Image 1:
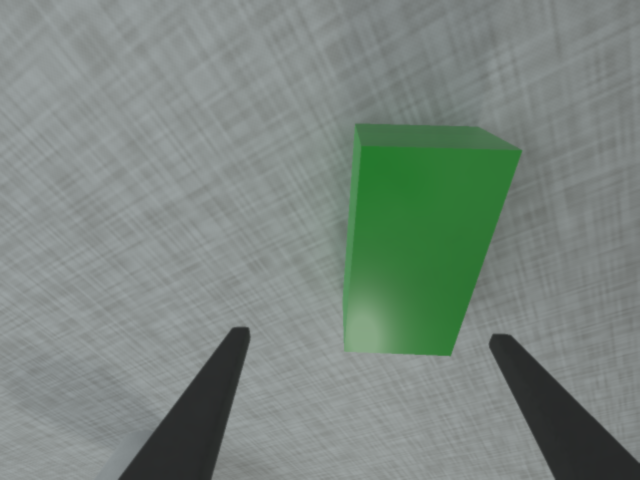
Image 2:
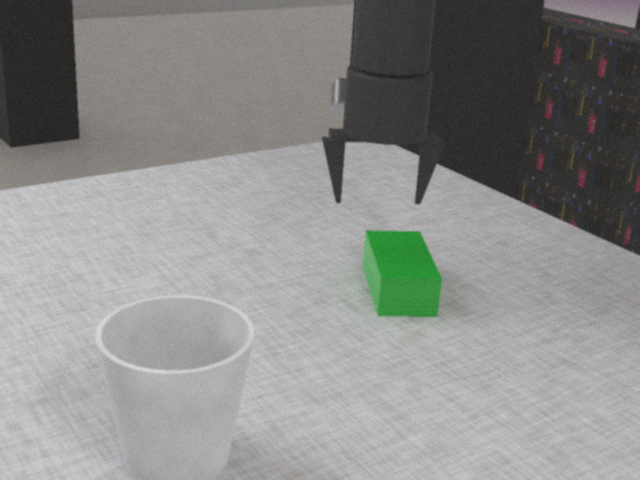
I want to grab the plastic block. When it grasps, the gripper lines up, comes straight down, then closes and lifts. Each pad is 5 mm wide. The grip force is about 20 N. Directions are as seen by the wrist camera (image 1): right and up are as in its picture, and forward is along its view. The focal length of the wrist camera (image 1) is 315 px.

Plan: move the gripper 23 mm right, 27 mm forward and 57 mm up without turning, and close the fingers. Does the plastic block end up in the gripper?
Yes.

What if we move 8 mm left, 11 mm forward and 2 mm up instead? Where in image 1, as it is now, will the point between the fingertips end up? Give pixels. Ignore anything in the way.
[334, 316]

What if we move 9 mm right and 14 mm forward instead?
[390, 321]
